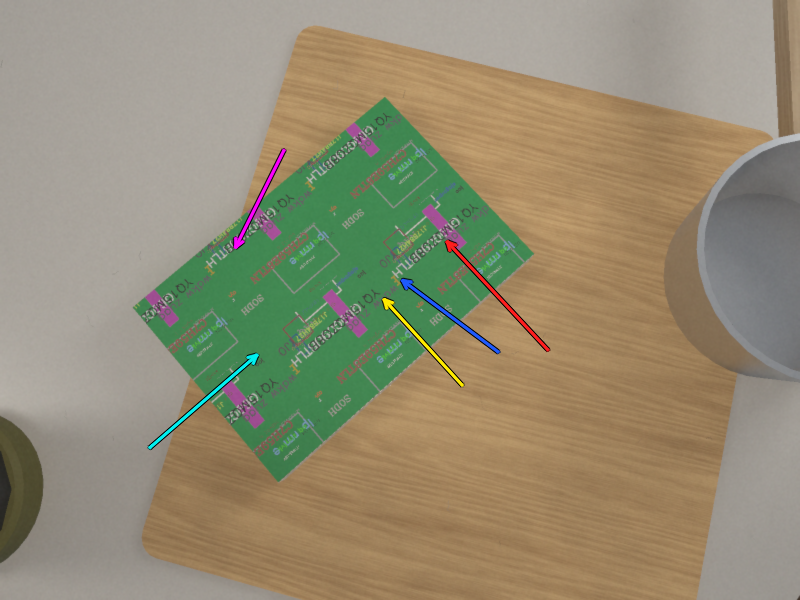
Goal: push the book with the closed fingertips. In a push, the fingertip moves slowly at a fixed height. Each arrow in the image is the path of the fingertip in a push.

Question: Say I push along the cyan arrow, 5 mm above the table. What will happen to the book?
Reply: It slides along with almost no turn.
